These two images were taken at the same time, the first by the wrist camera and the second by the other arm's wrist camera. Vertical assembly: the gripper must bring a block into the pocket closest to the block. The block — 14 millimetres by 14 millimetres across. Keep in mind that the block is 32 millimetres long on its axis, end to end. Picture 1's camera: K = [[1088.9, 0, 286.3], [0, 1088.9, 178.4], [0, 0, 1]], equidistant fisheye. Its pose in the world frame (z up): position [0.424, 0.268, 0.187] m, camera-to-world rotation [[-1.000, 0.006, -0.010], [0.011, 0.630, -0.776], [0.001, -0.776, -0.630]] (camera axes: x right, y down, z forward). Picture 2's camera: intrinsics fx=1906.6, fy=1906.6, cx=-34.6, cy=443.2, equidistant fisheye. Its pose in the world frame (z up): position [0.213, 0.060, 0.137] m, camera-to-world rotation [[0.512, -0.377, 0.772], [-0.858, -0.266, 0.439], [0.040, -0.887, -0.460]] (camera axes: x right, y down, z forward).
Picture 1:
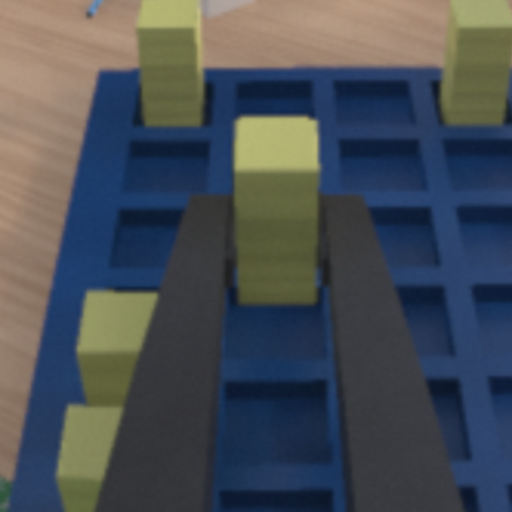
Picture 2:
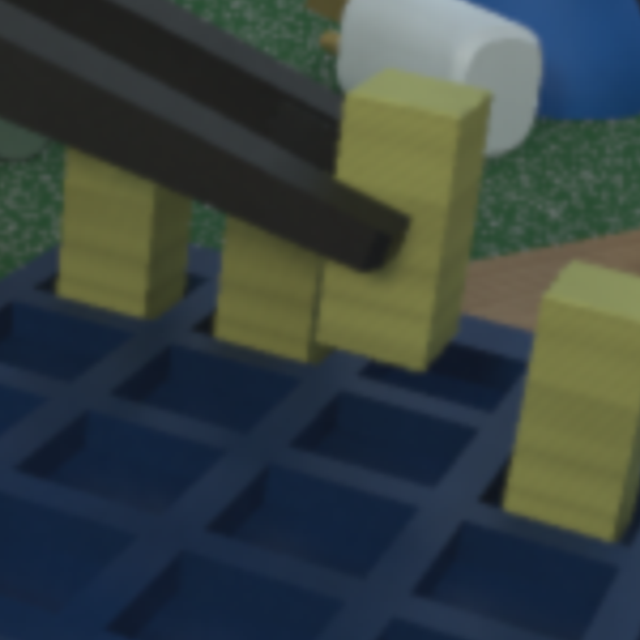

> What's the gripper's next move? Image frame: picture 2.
It's lined up and straight, so guide it straight in.
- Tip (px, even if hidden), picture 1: [277, 279]
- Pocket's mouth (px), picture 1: [275, 321]
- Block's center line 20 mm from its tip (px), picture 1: [276, 198]
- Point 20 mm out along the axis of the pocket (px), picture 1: [274, 248]
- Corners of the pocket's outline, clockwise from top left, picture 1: [226, 287], [323, 286], [326, 358], [223, 359]
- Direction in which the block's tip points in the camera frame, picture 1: [0.00, 0.78, 0.63]
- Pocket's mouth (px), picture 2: [386, 437]
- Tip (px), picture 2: [387, 339]
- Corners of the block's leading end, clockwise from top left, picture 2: [320, 344], [356, 310], [452, 335], [420, 371]
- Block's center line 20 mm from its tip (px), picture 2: [408, 188]
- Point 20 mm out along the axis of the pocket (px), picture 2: [407, 292]
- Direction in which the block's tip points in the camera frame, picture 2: [-0.04, 0.89, 0.46]
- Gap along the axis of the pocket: 0.0133 m
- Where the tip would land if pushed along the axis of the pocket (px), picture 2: [373, 435]
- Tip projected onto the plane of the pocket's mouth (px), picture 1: [277, 327]
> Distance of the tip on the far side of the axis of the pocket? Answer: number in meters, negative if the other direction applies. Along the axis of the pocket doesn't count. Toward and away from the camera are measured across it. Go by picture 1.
-0.0016
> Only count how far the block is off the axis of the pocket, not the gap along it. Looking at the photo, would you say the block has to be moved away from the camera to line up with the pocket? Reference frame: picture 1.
Yes
